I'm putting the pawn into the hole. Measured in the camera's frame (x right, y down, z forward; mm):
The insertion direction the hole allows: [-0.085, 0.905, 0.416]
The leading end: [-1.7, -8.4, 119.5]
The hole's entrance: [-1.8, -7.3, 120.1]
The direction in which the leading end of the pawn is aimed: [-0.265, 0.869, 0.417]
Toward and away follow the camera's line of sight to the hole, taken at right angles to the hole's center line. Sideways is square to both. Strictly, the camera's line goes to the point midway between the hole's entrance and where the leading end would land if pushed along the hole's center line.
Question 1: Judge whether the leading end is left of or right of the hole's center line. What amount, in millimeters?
0.0 mm

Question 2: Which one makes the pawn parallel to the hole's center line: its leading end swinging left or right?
right

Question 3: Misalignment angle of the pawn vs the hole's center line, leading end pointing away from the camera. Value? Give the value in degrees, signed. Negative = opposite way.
0.7
